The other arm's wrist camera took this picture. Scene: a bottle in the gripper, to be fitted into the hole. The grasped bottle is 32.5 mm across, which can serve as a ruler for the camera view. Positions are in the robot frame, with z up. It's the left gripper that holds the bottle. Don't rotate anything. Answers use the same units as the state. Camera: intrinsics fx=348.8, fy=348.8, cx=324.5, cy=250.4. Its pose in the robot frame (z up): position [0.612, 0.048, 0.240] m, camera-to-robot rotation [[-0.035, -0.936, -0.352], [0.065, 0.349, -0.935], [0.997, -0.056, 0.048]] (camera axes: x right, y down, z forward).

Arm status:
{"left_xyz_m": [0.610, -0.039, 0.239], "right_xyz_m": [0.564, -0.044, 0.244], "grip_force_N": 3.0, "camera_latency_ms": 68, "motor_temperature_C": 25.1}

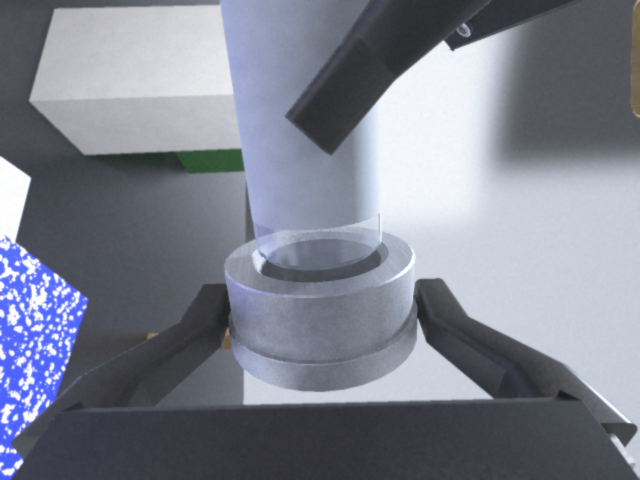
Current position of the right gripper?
[0.564, -0.044, 0.244]
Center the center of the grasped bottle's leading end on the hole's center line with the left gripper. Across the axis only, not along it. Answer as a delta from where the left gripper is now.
[0.000, -0.003, 0.000]
